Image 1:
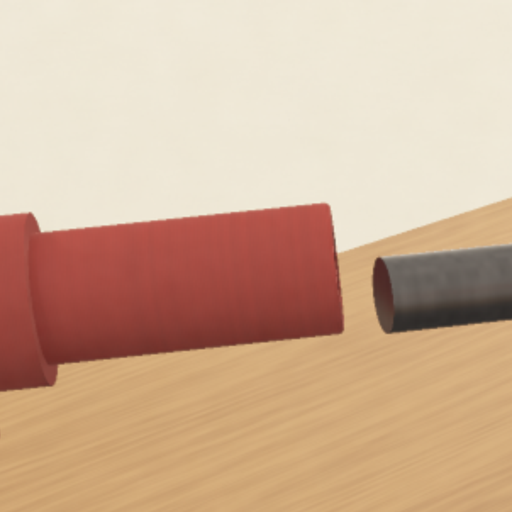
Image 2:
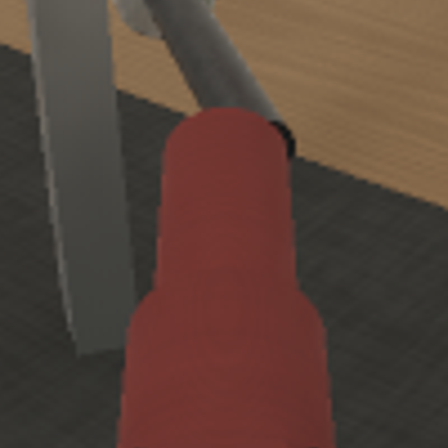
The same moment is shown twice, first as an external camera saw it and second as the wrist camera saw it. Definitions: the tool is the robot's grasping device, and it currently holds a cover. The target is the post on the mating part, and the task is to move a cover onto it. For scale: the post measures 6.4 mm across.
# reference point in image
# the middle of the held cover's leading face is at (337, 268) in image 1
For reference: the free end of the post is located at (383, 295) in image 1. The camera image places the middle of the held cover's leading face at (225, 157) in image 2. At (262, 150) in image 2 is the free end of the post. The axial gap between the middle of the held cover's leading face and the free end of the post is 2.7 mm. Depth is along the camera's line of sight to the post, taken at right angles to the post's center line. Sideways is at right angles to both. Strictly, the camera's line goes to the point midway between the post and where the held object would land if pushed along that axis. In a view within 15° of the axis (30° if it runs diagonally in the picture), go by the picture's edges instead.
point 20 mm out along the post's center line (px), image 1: (141, 321)
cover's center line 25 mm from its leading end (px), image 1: (35, 300)
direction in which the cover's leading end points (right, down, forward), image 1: [0.99, -0.11, 0.07]
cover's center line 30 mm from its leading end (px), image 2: (226, 394)
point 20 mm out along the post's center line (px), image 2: (332, 267)
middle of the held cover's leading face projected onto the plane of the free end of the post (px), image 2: (218, 143)
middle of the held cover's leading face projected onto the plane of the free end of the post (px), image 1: (368, 264)
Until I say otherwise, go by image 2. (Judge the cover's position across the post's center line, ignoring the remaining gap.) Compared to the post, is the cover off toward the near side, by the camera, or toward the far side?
Toward the near side, 3.1 mm.
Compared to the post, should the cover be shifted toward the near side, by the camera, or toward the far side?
Toward the far side, 3.1 mm.
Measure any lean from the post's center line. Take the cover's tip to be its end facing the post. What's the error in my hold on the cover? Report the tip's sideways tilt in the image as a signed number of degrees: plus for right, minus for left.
15°
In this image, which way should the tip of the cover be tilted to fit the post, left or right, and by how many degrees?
Left, 15 degrees
